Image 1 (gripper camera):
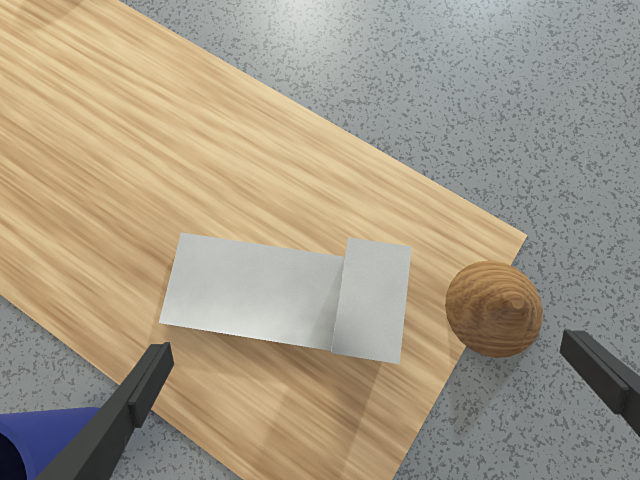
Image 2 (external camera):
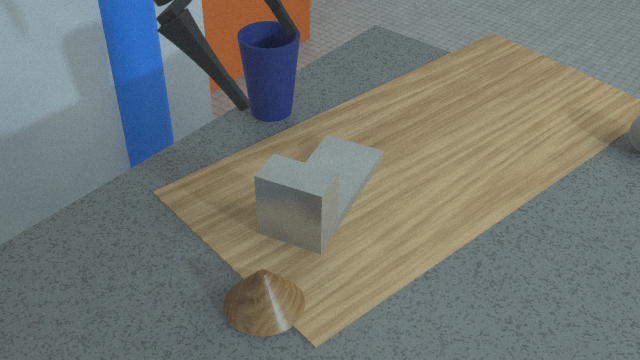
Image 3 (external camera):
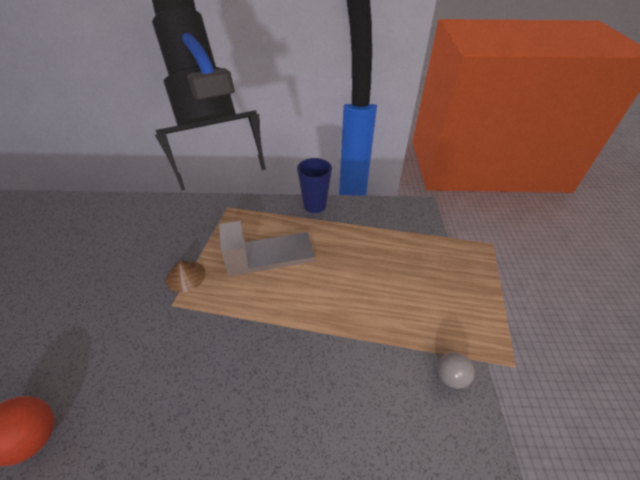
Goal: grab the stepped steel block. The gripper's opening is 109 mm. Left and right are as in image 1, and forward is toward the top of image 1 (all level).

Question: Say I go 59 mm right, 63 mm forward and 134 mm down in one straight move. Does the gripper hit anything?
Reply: Yes.
